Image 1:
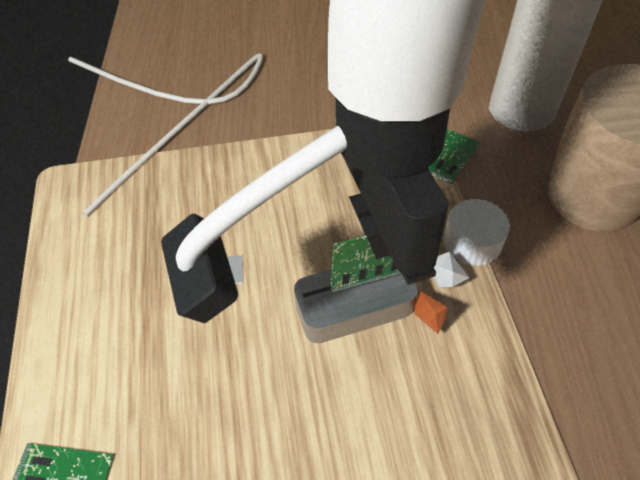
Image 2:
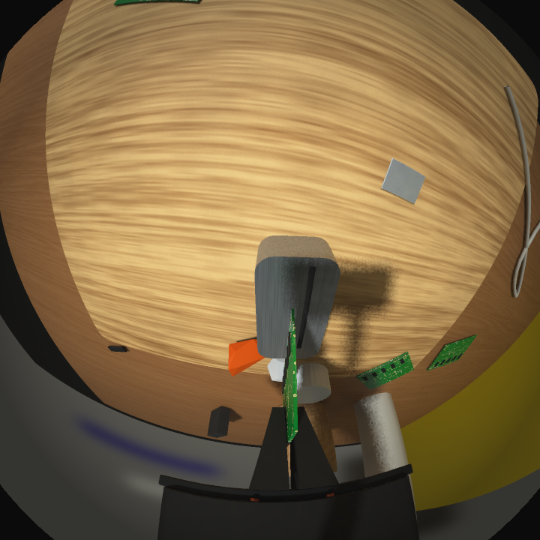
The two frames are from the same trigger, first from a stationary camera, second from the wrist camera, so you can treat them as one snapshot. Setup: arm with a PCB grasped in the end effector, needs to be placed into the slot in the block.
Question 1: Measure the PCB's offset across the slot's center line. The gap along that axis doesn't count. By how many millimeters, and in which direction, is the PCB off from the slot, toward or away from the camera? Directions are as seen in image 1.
1.7 mm toward the camera
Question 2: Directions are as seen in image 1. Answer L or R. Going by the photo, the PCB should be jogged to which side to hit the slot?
L
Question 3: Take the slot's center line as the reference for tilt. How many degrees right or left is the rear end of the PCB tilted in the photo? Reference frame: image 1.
2° right.
